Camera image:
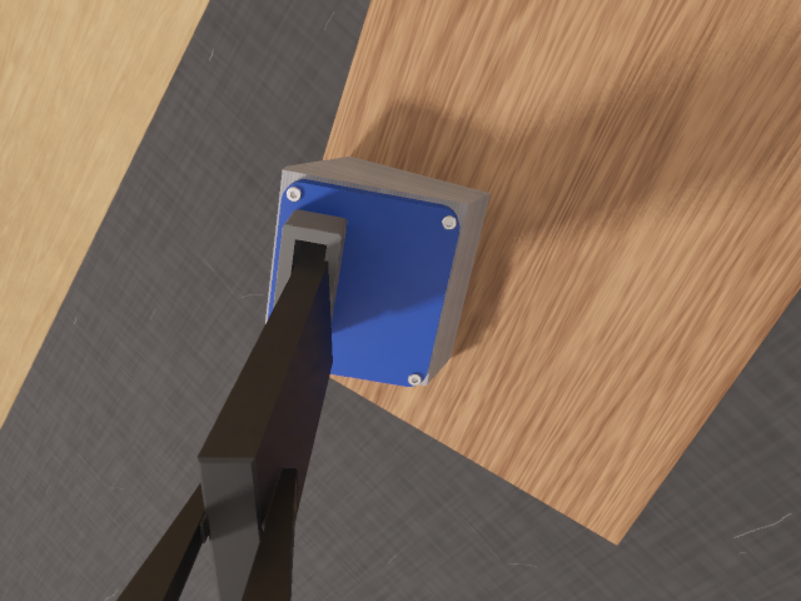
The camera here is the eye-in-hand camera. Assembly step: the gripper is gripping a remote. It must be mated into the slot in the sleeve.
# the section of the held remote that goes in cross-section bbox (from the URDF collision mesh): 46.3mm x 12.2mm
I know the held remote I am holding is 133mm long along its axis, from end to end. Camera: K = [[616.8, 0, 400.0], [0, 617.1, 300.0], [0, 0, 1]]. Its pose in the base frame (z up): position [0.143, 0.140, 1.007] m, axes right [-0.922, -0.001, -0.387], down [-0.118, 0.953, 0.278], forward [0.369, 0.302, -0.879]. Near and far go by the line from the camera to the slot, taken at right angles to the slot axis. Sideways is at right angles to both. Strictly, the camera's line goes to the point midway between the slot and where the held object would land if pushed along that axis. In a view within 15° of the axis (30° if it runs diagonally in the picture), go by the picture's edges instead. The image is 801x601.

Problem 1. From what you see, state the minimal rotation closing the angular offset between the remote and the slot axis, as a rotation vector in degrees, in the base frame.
[0, 0, 0]
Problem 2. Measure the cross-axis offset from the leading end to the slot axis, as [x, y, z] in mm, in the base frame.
[4.6, -6.9, 2.5]
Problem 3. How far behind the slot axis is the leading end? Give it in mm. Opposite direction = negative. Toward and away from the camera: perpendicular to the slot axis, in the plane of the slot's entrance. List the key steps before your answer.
Leading end at (316, 312), slot at (303, 295)
Gap along the axis ≈ 2.3 mm
Pushed straight in, it lands at (317, 310)
Its miss has a component of 9.7 px away from the viewer
Scale that way ≈ 2.17 px/mm
Offset = 9.7 / 2.17 = 4.5 mm
Answer: 4.5
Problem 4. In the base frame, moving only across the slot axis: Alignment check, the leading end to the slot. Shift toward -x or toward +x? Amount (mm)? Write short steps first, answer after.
Move to the right ≈ -7.4 mm, along [-0.85, 0.38, -0.38]
Move away from the viewer ≈ -4.5 mm, along [0.37, 0.92, 0.08]
x: -7.4 × -0.85 + -4.5 × 0.37 = 4.6 mm
Answer: 4.6 mm +x
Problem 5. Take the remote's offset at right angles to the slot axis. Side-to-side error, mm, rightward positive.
7.4 mm
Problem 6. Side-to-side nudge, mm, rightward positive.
-7.4 mm
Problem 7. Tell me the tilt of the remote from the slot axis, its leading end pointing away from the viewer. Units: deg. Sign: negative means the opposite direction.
0
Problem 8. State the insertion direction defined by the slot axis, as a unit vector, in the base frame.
[0.38, -0.08, -0.92]
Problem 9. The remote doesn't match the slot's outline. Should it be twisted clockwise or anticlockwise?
clockwise
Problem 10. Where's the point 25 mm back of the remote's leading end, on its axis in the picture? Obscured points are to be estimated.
(307, 337)
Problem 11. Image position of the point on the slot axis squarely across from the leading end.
(303, 297)
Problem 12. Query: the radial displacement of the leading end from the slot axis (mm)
8.7
